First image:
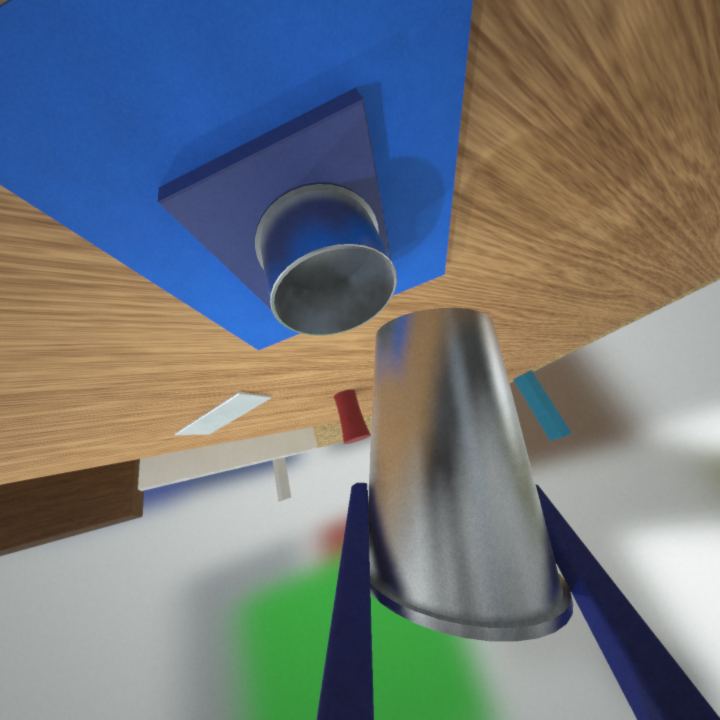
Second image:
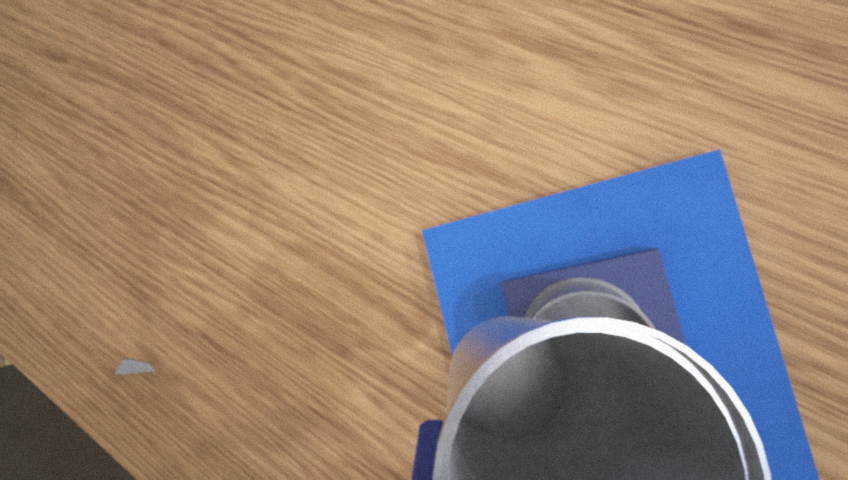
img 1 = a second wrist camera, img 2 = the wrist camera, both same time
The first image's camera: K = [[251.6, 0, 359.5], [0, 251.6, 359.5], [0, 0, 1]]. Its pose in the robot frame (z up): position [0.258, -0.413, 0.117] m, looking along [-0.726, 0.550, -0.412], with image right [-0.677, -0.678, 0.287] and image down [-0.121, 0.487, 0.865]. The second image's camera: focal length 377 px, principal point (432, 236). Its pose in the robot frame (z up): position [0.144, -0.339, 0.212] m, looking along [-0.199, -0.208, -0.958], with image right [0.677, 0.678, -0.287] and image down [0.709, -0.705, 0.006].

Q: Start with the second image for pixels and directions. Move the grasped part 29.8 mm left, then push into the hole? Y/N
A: No. That move goes the wrong way. Swing the grasped part's rear end 17° left and 7° farther from the camera, pivoting on its tip. Shift the grasped part 29.8 mm right. Then slide it straight in.
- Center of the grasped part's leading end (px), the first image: (431, 335)
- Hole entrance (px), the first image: (337, 299)
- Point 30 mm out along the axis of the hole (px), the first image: (357, 362)
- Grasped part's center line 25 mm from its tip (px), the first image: (437, 402)
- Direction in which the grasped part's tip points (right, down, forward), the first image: [0.00, -0.95, 0.31]
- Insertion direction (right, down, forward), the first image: [-0.29, -0.86, 0.41]
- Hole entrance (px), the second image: (590, 356)
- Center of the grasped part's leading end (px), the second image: (508, 377)
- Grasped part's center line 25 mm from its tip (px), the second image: (526, 398)
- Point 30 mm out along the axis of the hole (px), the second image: (601, 385)
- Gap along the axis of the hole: 27.9 mm
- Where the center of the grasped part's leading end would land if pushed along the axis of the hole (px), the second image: (515, 353)
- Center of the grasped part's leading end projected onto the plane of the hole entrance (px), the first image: (404, 281)

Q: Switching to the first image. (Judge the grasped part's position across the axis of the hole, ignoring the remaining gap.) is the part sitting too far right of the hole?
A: yes

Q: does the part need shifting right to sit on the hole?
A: no
